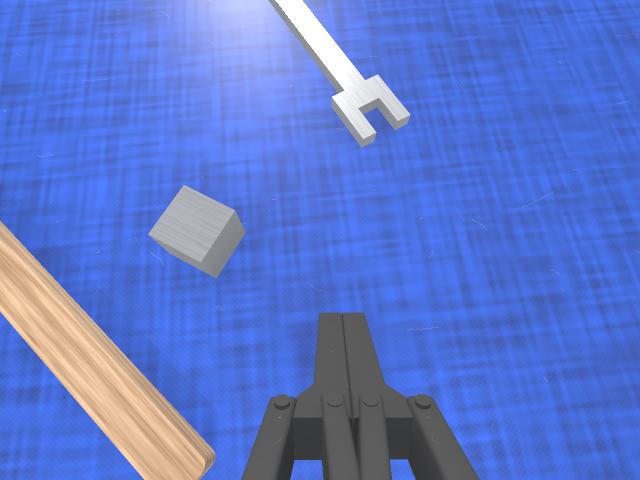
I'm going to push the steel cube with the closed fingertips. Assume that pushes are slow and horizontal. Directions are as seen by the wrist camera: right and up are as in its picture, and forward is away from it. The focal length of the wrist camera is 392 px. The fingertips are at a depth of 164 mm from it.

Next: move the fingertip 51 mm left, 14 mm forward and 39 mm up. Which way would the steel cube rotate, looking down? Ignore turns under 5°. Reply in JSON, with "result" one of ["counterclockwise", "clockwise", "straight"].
{"result": "counterclockwise"}

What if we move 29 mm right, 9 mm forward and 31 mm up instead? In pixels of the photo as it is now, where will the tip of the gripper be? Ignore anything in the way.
[406, 254]
